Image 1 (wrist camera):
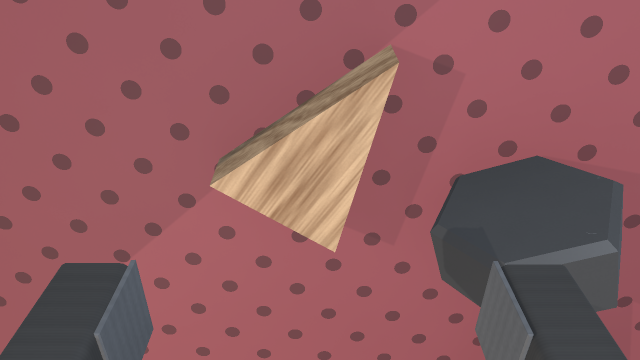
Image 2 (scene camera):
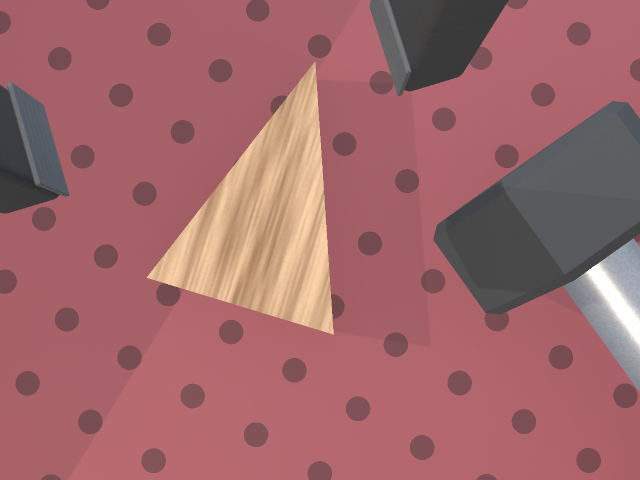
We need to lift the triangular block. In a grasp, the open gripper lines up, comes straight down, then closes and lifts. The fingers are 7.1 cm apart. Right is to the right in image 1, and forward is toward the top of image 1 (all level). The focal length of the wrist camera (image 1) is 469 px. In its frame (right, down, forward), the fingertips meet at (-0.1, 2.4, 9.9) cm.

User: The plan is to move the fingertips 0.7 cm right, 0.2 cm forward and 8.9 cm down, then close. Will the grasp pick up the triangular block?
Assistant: Yes
